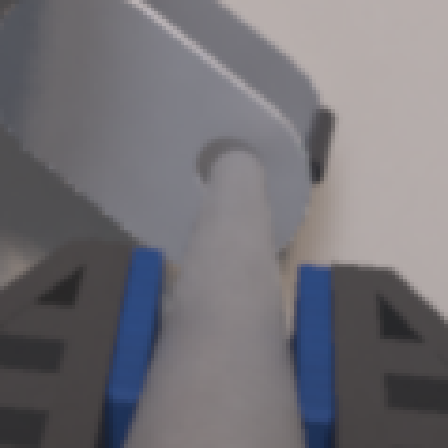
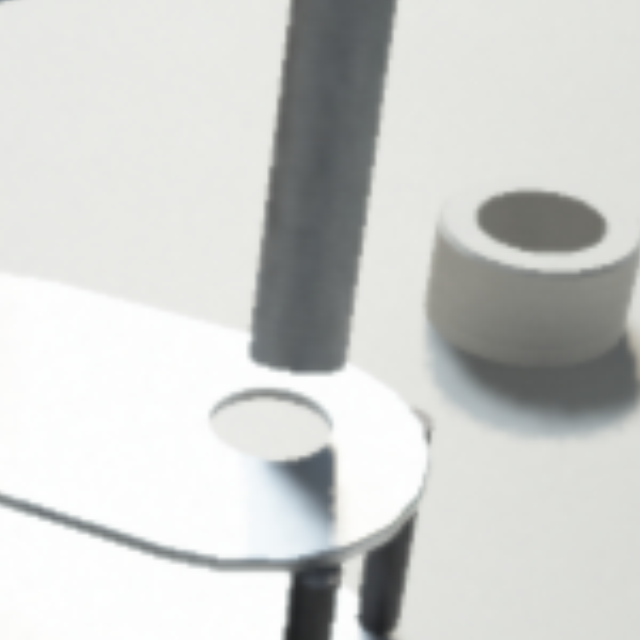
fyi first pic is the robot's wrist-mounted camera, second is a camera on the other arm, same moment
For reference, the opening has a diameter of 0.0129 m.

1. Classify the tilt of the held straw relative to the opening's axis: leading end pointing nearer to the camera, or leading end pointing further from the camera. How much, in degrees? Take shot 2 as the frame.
nearer, 19 degrees
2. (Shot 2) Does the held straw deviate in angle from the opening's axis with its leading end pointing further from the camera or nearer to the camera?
nearer
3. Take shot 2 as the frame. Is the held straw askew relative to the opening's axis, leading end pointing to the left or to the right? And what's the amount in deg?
left, 1 degree
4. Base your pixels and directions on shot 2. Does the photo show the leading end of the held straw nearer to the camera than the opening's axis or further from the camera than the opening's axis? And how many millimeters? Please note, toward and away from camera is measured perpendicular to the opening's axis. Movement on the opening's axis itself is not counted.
further, 2.0 mm
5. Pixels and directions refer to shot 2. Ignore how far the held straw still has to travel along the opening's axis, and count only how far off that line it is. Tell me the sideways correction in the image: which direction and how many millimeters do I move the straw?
Left, 1.9 mm
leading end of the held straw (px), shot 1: [237, 178]
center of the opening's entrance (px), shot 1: [229, 170]
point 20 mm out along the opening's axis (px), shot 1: [210, 216]
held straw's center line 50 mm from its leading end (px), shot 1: [234, 214]
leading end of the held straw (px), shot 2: [296, 362]
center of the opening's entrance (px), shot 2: [270, 422]
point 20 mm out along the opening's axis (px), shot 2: [287, 254]
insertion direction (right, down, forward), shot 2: [0.05, 0.78, 0.63]
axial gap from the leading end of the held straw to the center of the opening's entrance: 6.3 mm
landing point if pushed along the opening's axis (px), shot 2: [290, 412]
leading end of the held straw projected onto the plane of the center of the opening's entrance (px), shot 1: [242, 164]
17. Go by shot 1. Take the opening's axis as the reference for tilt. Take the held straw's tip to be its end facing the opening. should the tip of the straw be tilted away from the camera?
no
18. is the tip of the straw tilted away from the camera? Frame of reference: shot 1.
yes
